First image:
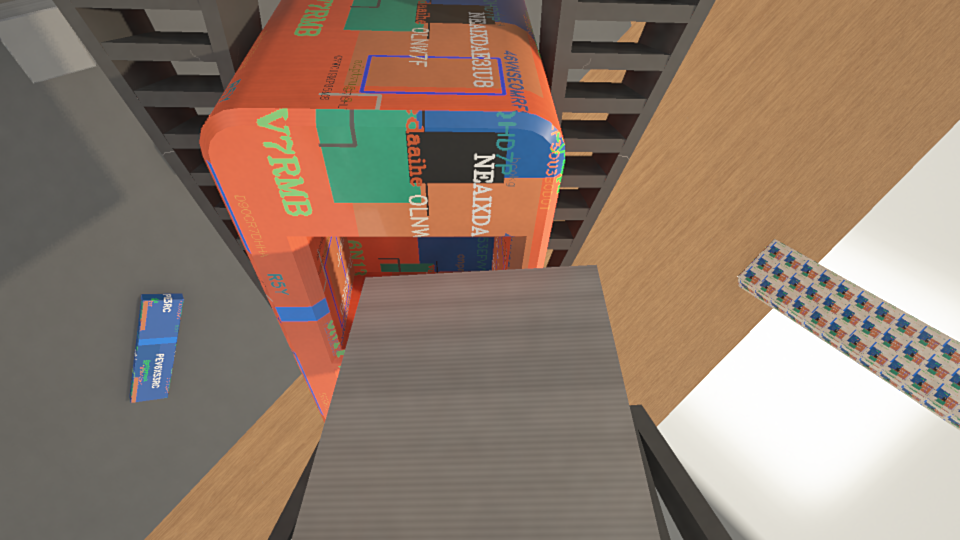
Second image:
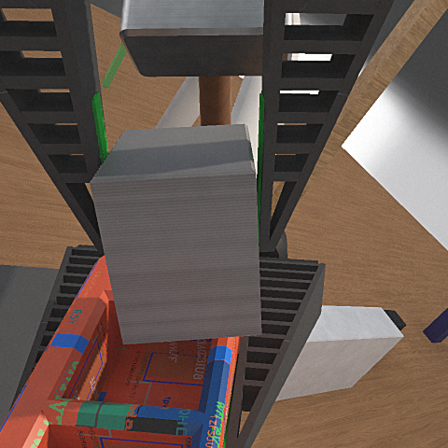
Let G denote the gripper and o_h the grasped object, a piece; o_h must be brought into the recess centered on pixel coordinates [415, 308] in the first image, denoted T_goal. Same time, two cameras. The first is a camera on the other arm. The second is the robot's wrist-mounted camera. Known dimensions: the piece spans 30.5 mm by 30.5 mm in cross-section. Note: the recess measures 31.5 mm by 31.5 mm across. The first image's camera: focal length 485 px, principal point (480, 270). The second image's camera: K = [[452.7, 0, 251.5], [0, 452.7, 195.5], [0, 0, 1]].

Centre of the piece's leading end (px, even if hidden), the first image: (488, 340)
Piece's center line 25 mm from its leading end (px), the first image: (486, 510)
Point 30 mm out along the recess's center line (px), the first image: (405, 486)
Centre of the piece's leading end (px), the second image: (196, 298)
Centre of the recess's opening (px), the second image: (147, 342)
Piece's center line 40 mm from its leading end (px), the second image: (180, 147)
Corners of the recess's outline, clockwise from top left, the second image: (107, 295), (217, 303), (197, 404), (59, 392)
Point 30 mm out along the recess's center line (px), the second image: (134, 248)
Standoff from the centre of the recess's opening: 0.011 m
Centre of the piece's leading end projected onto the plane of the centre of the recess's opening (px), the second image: (198, 328)
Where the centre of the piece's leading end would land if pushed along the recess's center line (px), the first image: (485, 286)
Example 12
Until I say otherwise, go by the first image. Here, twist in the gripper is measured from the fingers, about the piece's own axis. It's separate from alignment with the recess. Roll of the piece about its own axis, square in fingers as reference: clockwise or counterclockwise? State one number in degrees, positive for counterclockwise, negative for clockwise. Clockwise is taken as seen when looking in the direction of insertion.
-0.2
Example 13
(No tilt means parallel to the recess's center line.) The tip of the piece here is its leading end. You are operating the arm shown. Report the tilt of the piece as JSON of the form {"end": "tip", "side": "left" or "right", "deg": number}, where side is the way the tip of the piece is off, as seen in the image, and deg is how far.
{"end": "tip", "side": "right", "deg": 3.9}
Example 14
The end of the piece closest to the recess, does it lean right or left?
It leans right.
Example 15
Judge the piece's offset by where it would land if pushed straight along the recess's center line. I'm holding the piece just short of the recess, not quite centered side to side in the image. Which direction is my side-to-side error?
Rightward.
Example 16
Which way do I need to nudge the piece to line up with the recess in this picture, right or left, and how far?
Left, 12 mm
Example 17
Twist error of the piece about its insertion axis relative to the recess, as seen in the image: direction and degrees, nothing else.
counterclockwise 7.8°
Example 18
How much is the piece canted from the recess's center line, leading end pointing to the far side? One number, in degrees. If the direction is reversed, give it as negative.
5.3
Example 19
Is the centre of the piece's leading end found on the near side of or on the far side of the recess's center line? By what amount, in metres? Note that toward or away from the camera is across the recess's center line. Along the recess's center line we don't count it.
Near side, 0.006 m
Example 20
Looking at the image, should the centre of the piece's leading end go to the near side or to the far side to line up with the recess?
Far side
